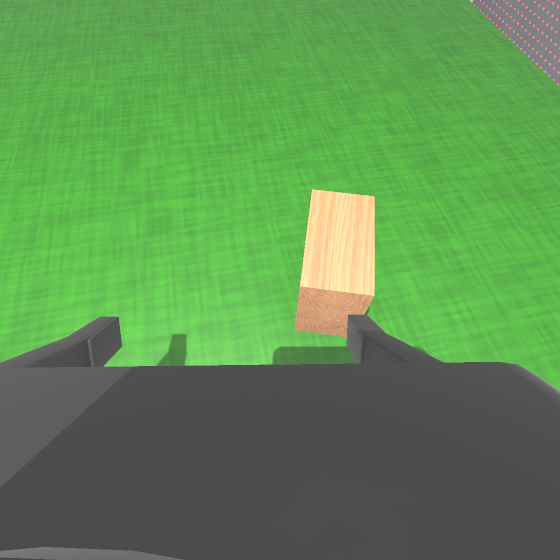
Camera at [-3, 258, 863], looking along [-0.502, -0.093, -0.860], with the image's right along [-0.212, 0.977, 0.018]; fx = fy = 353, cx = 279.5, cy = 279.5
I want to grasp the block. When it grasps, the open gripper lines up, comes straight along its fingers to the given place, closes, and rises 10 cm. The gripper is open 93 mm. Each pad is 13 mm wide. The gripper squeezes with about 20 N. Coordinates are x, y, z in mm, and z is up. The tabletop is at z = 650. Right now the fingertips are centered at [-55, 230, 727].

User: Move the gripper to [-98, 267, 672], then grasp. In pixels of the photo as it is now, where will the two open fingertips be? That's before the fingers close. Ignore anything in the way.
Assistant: [245, 313] and [399, 312]

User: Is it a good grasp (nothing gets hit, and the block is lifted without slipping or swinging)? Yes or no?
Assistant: Yes
